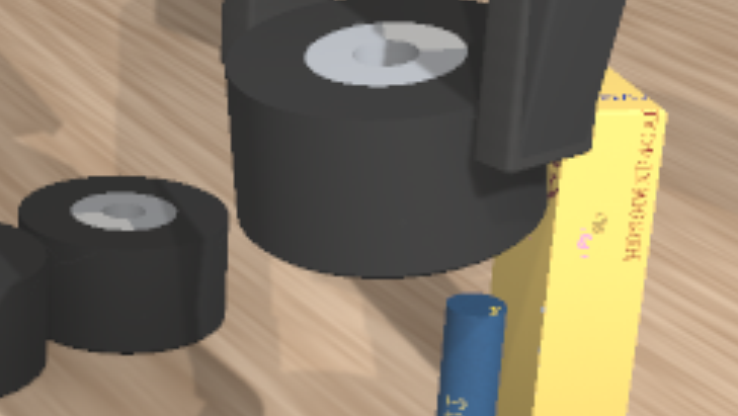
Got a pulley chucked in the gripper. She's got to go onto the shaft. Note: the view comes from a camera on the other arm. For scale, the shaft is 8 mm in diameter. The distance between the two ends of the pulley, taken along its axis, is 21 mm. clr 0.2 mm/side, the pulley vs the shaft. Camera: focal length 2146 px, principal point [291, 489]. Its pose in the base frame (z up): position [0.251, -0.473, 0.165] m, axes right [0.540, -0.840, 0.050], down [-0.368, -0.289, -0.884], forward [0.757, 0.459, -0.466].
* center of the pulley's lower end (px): [391, 208]
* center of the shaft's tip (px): [476, 304]
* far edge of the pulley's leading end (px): [398, 142]
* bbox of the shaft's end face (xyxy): [446, 292, 507, 316]
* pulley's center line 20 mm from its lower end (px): [386, 61]
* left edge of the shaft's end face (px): [446, 302]
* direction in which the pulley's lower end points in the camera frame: [0.06, 0.83, 0.56]
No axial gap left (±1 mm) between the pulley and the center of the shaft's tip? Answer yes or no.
no
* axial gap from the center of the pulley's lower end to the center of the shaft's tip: 13 mm
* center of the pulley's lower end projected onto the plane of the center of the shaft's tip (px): [384, 304]
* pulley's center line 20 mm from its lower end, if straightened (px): [403, 55]
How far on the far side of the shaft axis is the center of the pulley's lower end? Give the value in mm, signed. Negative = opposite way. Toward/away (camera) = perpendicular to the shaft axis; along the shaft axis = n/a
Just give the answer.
-3
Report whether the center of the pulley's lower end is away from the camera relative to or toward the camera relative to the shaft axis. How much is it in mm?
toward, 3 mm
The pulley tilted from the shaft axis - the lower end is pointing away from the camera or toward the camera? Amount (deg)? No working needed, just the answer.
away, 6.6°
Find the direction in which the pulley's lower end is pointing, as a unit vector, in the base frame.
[0.15, -0.03, -0.99]
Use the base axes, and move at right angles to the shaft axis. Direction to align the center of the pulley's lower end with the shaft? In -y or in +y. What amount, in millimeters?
-y, 9 mm
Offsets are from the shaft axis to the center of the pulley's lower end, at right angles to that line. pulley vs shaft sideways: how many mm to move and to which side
12 mm, right
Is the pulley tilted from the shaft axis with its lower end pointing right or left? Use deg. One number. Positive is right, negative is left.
5.6
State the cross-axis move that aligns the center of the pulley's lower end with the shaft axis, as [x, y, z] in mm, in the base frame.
[7.9, -9.5, 0.0]
